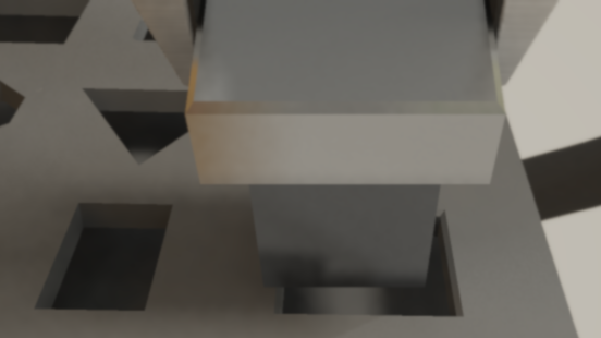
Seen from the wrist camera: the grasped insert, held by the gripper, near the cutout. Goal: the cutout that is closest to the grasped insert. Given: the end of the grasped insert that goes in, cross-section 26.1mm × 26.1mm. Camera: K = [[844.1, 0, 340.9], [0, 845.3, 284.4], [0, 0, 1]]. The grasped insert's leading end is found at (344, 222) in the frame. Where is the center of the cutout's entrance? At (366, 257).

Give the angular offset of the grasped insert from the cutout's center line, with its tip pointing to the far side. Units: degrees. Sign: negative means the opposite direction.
18.0
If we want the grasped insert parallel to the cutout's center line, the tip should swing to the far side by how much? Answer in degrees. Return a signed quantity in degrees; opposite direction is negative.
-18.0
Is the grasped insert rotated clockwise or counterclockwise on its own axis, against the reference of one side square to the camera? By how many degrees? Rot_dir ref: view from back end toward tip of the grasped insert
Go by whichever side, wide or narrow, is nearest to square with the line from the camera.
counterclockwise, 0.3°
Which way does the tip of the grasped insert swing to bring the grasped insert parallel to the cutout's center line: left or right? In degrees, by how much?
left, 0.7°
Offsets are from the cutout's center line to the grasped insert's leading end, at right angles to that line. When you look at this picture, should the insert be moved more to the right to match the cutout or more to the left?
right
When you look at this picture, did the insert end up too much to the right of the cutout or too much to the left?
left
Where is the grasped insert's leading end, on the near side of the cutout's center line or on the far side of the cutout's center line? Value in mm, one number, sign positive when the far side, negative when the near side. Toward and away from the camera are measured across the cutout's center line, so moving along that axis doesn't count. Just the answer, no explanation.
0
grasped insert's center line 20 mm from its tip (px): (344, 142)
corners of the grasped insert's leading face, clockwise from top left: (270, 163), (417, 163), (424, 287), (263, 287)
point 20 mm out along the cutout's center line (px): (372, 157)
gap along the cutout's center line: 7 mm
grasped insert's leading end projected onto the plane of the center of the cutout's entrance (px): (342, 254)
